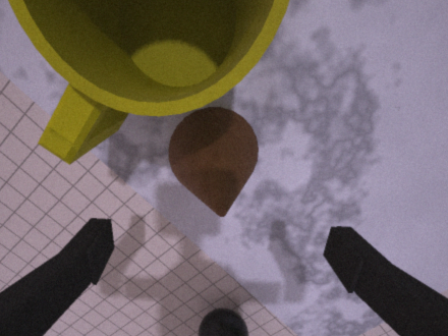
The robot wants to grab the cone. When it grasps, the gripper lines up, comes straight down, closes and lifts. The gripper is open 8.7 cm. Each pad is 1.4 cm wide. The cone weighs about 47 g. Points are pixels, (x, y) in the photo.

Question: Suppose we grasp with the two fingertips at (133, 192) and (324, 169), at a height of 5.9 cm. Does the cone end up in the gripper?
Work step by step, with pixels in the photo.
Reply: Way in: clear.
The fingers overlap it by 2.6 cm from their tips.
Width at the pads: 1.9 cm
Once gripped, the pads press on it about 20° from head-on.
Weight: about 47 g
Center of mass: (214, 165), 0.2 cm horizontally from the middle of where it's gripped
The pads can hold that.
Answer: Yes.
